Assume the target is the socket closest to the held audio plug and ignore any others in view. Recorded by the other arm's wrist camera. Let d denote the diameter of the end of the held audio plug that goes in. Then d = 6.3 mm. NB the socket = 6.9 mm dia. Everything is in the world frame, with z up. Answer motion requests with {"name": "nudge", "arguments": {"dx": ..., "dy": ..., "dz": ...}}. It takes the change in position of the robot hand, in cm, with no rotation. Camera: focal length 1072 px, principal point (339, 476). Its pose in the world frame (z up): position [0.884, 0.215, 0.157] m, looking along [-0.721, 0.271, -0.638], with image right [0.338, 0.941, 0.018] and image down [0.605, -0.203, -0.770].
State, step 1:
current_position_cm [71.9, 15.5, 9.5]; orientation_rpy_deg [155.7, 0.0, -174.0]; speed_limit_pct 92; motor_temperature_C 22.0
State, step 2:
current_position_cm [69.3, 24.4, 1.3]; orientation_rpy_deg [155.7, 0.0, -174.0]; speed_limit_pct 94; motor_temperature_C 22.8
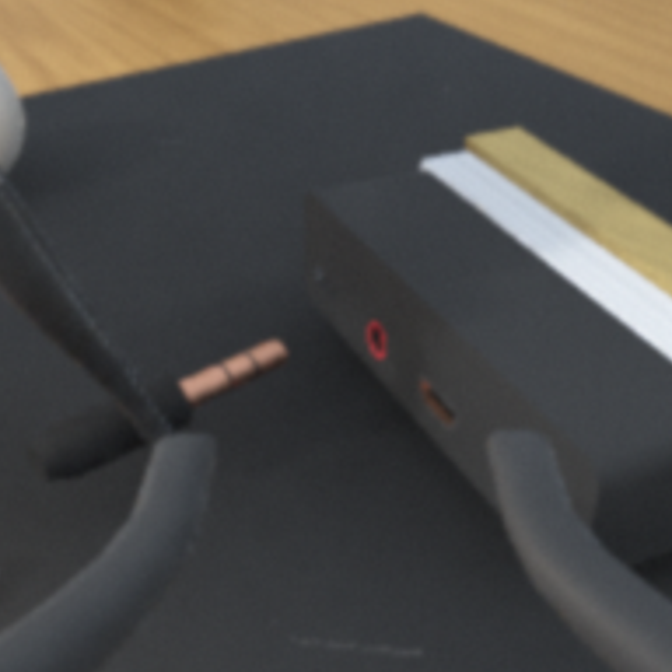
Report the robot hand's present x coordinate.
69.3 cm
